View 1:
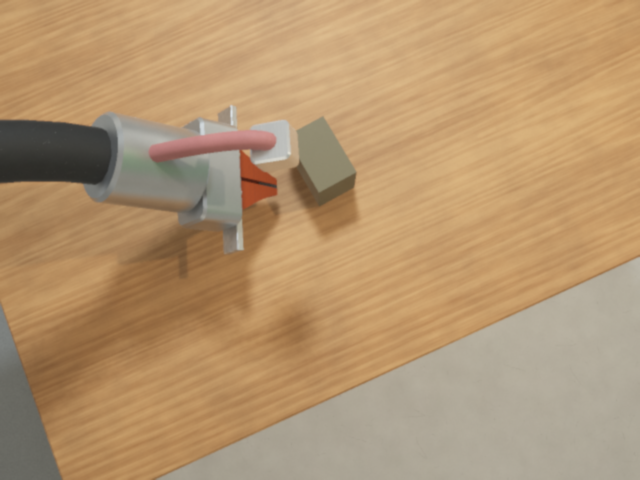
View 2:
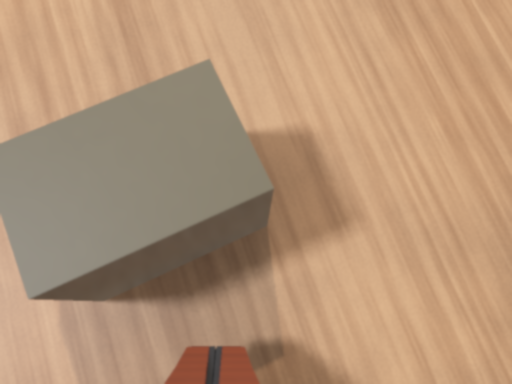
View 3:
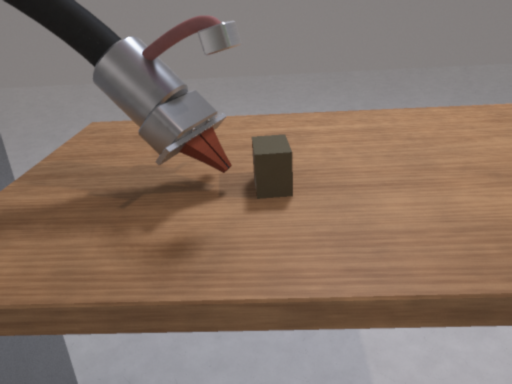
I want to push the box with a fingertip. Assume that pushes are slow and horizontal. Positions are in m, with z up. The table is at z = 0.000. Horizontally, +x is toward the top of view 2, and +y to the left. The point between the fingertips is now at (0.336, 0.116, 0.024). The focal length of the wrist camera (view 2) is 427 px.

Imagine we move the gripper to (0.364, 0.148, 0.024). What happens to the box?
It slides, and turns clockwise by about 20° (seen from above).
